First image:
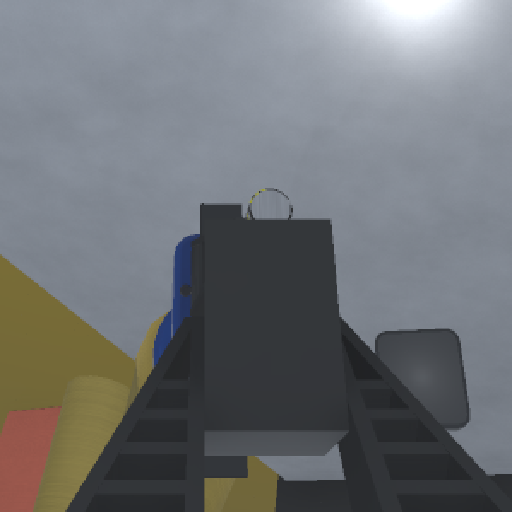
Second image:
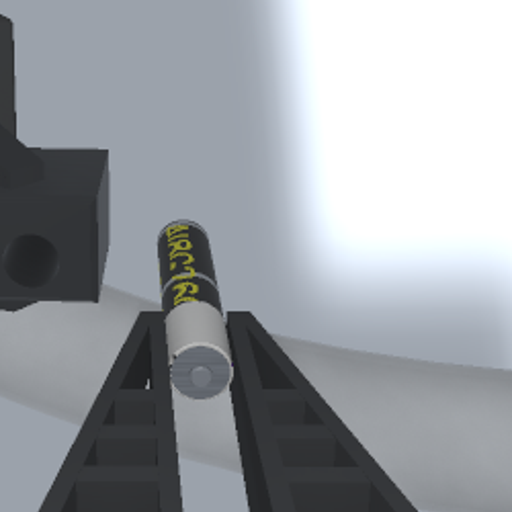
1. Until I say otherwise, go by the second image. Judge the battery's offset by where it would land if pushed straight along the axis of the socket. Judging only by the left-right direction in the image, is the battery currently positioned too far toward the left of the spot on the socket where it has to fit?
No

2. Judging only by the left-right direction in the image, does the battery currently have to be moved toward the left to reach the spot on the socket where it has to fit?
Yes

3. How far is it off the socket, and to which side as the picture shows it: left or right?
30.0 mm to the right

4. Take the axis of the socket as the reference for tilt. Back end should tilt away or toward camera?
toward

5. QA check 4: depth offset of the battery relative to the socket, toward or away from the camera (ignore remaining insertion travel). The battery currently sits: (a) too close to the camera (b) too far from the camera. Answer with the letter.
a

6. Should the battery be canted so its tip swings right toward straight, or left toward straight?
Right

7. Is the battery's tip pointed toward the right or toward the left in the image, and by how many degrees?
Toward the left, 4°

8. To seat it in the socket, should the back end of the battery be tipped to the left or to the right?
left
